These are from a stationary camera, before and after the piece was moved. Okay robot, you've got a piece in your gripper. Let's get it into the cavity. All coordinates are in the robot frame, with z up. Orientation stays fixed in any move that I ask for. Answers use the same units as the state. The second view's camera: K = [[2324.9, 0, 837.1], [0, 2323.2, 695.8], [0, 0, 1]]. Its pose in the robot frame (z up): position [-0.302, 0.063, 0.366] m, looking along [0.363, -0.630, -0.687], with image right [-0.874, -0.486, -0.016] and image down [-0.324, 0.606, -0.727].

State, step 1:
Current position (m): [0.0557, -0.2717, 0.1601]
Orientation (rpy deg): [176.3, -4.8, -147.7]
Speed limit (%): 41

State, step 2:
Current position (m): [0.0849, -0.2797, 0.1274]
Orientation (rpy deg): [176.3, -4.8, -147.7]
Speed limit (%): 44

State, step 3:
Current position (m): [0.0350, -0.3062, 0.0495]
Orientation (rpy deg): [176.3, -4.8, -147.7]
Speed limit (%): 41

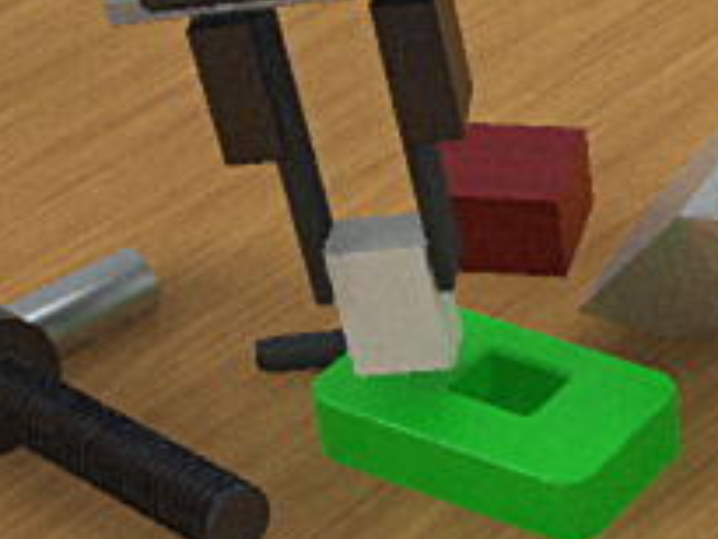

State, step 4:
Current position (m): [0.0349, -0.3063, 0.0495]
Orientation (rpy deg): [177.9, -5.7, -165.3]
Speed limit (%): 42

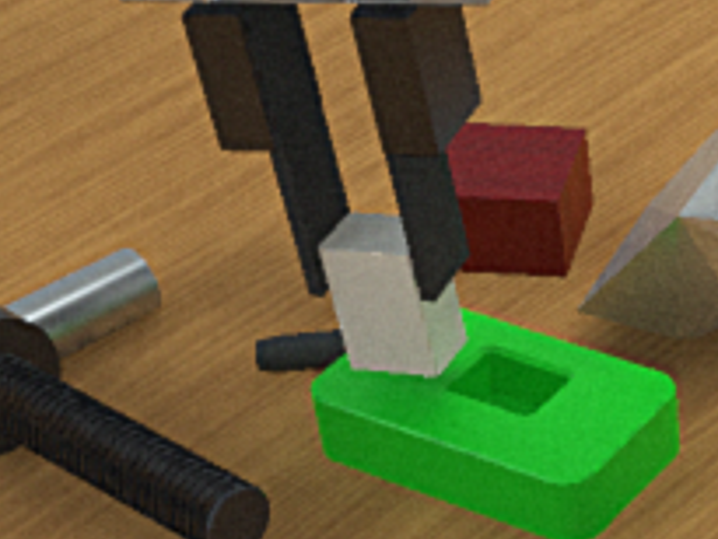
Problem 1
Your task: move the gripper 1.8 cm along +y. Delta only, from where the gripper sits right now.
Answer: [0.0000, 0.0180, 0.0000]
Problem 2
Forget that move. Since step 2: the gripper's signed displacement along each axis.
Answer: [-0.0500, -0.0266, -0.0779]
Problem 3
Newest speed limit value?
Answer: 42%
